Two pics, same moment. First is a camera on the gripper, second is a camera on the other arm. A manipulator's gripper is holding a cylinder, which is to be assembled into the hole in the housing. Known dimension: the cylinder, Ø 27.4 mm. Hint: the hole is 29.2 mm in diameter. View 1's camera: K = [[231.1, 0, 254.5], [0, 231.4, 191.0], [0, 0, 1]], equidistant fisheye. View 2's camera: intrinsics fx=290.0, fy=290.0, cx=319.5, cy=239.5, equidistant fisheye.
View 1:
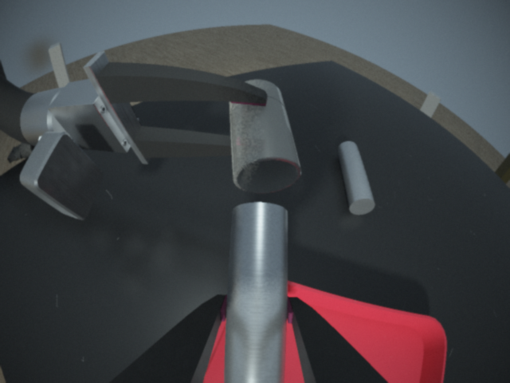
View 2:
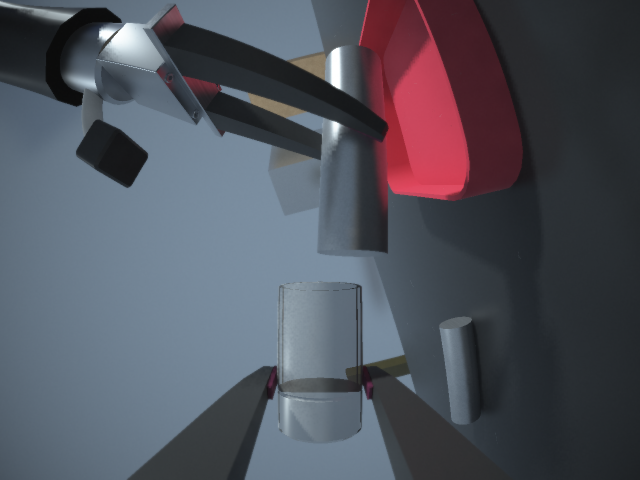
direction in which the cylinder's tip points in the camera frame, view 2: [-0.04, 0.99, -0.14]
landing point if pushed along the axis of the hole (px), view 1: (257, 191)
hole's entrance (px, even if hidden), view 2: (319, 286)
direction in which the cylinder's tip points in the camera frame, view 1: [0.03, -0.91, 0.42]
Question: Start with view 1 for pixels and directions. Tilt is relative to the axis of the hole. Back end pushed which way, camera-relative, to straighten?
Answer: Toward the camera.
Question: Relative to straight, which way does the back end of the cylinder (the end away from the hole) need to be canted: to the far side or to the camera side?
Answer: Camera side
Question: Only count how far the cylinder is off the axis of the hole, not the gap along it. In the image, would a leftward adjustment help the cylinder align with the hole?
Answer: No
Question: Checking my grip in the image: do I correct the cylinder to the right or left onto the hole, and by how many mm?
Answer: Right, 6 mm
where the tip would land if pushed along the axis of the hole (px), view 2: (353, 285)
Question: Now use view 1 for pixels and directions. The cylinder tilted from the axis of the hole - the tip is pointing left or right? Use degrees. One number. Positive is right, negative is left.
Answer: 8
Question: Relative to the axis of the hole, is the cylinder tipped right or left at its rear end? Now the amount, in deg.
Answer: 8 degrees left
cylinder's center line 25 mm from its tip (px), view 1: (258, 262)
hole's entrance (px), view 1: (267, 177)
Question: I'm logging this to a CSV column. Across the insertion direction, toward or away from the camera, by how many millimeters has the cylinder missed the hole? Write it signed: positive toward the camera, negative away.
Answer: -12
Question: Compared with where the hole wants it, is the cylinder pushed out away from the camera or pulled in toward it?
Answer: Pushed out
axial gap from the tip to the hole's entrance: 12 mm
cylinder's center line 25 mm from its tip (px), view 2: (353, 191)
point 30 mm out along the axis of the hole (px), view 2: (319, 214)
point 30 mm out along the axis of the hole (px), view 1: (276, 239)
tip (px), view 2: (352, 253)
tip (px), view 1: (259, 212)
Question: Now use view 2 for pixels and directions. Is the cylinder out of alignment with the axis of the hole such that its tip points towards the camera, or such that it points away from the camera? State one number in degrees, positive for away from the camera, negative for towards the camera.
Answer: 8
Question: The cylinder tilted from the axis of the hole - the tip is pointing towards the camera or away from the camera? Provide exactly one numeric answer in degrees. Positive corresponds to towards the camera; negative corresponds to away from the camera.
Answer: -8
